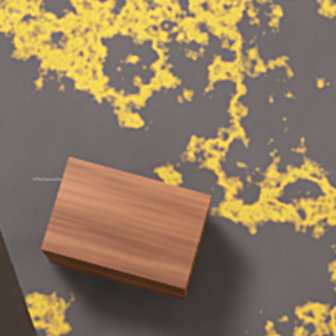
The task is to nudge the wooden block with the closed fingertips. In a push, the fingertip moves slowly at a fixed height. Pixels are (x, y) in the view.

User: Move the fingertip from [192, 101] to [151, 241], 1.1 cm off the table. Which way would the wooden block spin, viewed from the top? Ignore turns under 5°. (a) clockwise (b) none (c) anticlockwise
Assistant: a
